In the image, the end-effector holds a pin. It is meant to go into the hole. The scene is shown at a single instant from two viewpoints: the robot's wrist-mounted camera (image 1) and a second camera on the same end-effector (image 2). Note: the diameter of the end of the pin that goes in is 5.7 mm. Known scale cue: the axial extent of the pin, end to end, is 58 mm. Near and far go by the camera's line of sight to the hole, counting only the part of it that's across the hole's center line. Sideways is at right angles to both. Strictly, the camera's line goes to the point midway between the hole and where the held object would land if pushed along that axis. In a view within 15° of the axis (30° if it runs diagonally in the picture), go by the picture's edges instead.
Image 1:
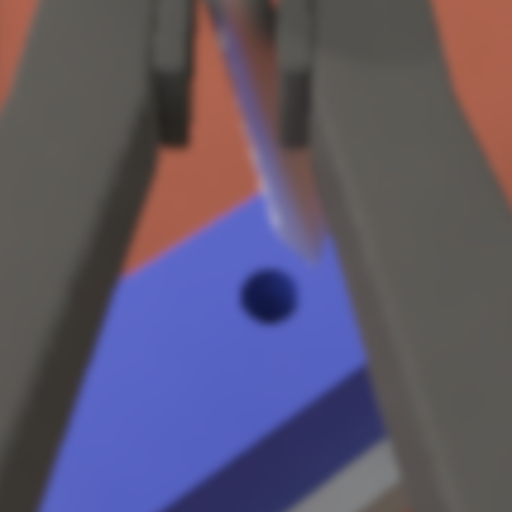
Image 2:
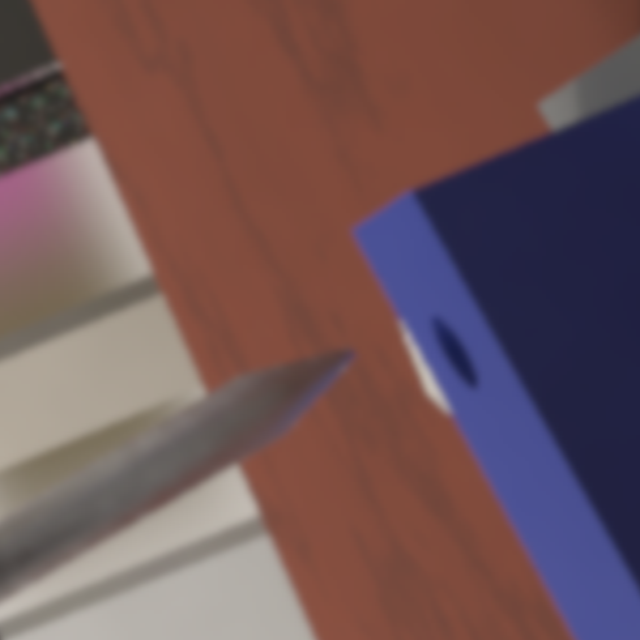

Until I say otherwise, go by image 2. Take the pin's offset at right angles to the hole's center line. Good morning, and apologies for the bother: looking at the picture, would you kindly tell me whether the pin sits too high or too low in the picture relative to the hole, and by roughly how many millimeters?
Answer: Too high, by 3.1 mm
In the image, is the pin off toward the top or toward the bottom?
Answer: Top
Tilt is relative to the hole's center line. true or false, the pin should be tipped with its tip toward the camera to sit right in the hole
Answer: false
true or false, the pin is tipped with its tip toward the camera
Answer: true
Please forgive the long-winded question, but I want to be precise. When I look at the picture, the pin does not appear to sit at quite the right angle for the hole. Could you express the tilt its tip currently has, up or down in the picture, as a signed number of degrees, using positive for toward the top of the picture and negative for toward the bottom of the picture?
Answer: +8°
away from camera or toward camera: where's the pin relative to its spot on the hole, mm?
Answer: toward camera, 3.8 mm
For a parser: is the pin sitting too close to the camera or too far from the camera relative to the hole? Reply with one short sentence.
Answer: It is too close to the camera.
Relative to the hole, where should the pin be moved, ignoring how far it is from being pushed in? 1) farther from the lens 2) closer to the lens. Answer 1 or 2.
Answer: 1
